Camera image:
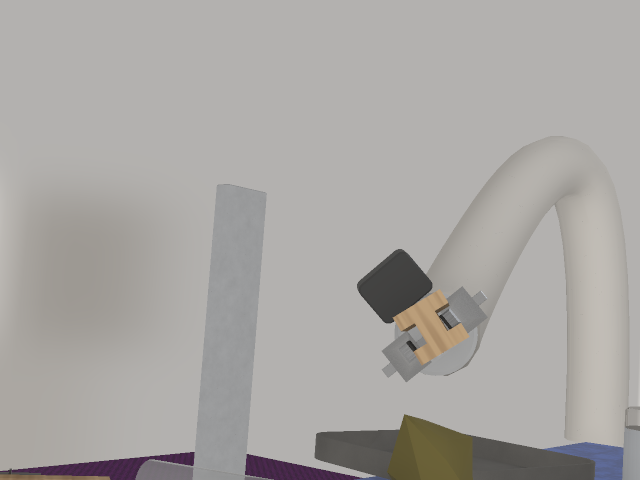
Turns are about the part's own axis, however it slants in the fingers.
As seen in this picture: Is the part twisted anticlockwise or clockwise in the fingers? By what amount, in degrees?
clockwise, 7 degrees
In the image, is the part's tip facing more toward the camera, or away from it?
toward
